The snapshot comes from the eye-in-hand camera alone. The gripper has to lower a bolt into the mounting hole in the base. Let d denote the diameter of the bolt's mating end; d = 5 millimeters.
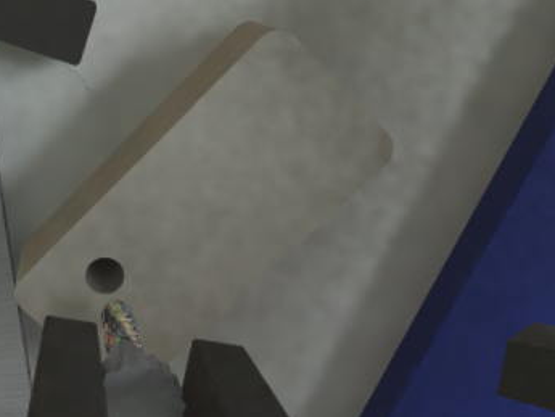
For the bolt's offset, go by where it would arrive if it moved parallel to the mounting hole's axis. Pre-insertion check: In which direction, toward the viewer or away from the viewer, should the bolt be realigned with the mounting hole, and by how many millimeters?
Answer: Toward the viewer, 4.5 mm
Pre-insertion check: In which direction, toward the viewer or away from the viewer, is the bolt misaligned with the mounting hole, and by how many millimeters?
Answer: Away from the viewer, 4.5 mm
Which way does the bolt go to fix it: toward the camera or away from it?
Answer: Toward the camera, 4.5 mm.
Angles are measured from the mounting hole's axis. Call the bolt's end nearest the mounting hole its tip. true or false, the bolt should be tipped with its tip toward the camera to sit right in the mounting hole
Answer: true
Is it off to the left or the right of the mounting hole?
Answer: right
